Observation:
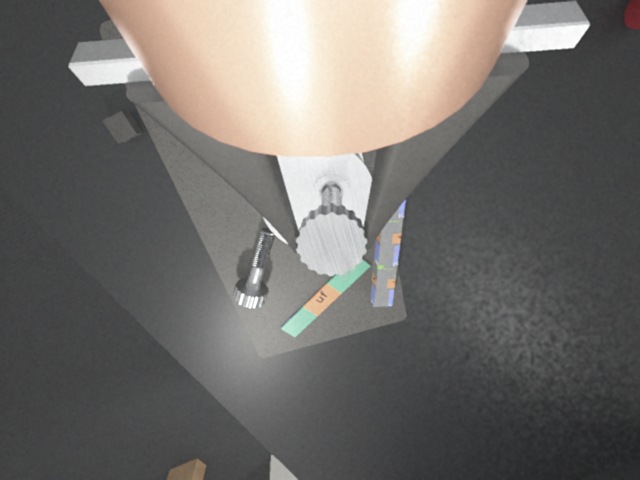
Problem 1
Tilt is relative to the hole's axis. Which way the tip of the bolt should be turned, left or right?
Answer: It should be turned to the left.

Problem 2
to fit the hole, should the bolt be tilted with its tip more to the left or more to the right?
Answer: left
